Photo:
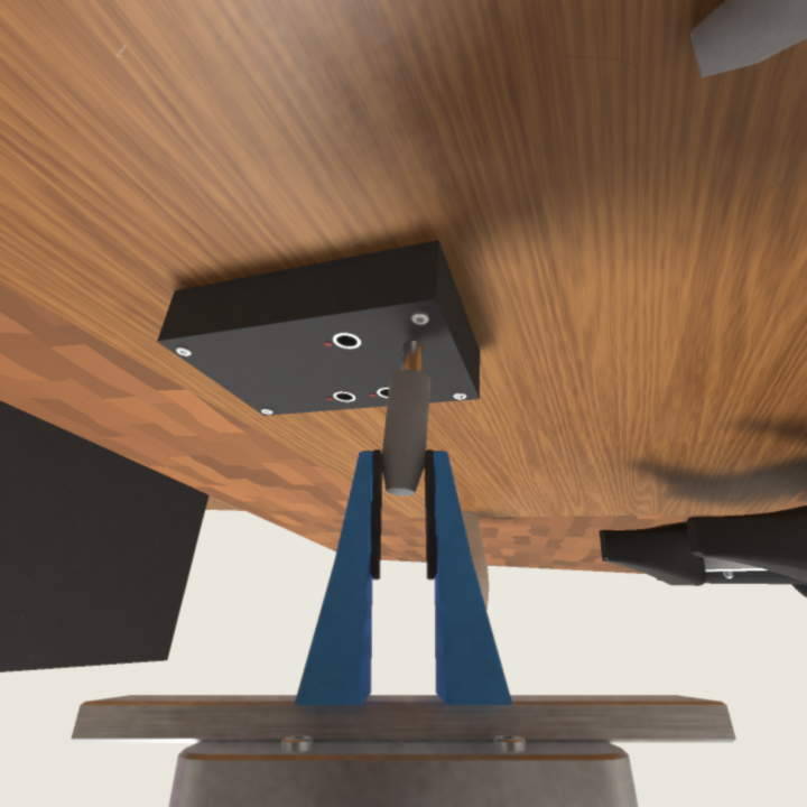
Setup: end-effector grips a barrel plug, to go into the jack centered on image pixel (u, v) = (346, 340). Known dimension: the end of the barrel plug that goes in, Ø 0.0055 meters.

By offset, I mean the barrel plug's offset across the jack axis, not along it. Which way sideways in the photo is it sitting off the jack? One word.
right
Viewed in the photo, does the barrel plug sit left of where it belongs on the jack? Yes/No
No
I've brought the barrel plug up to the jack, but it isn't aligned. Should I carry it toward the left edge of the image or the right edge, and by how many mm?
The left edge, 18 mm
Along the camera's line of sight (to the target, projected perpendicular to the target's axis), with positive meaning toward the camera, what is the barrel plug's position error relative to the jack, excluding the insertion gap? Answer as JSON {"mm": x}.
{"mm": 7}
